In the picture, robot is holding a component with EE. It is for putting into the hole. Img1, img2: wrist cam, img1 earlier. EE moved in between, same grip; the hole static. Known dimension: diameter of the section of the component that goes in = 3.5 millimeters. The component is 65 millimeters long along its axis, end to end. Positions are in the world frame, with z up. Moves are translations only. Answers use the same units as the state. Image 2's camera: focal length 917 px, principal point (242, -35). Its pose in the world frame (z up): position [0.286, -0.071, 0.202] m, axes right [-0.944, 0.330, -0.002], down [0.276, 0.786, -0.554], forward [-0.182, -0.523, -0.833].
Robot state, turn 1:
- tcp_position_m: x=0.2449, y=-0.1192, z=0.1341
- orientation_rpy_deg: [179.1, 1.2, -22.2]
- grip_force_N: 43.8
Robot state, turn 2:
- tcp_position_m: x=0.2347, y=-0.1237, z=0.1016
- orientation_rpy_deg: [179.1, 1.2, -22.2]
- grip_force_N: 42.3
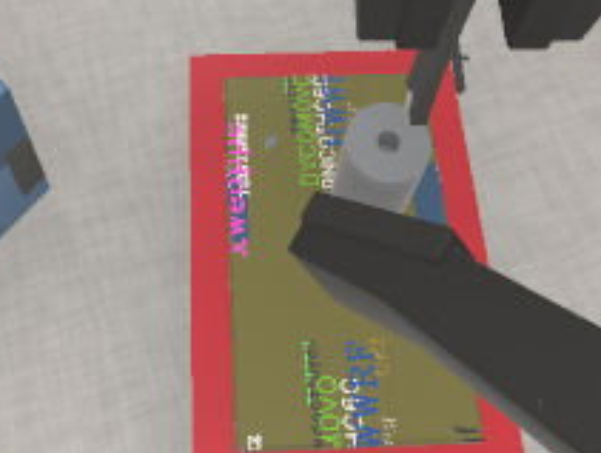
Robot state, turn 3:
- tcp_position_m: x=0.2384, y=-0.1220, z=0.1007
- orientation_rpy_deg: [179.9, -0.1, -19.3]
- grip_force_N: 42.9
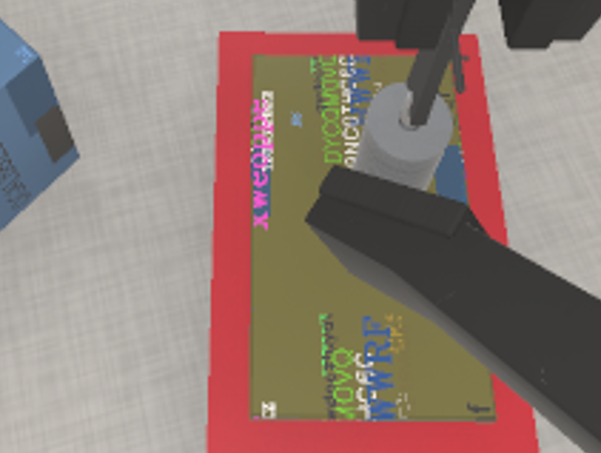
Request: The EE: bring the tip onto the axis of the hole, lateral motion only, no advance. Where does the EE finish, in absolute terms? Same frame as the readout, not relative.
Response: x=0.2385, y=-0.1218, z=0.1007
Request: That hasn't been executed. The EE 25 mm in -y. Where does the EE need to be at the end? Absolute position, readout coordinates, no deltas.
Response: x=0.2384, y=-0.1470, z=0.1007
